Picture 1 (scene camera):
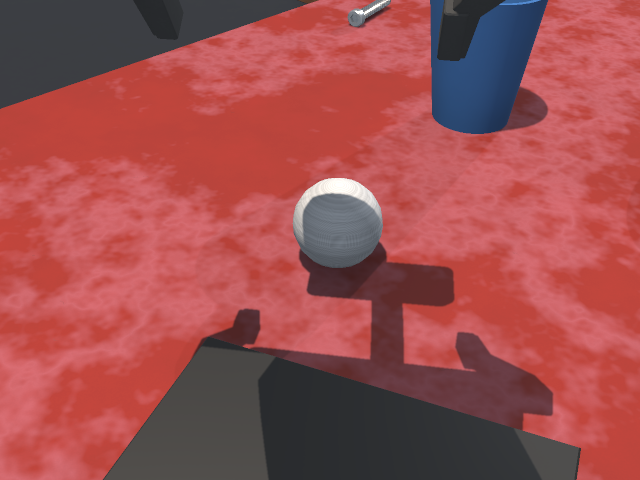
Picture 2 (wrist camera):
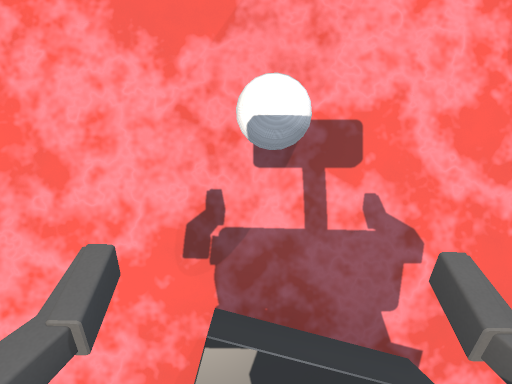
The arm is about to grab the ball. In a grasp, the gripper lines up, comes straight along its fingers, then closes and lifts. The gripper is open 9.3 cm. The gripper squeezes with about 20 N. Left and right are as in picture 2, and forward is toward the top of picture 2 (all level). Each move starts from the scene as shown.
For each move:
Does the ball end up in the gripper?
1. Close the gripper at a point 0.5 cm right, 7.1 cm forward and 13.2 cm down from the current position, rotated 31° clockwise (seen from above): Yes.
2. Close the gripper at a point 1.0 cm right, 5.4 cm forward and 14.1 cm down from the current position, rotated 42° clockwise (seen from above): No.
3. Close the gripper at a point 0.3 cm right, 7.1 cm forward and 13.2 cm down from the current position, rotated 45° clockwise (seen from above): Yes.
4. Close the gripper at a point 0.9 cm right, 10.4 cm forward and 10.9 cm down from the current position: No.
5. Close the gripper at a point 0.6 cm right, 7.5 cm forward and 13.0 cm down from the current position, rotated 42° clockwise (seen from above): Yes.
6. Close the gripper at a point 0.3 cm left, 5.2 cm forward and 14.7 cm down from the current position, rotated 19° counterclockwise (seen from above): No.
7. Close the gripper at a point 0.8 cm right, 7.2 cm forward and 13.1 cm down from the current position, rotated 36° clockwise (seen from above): Yes.
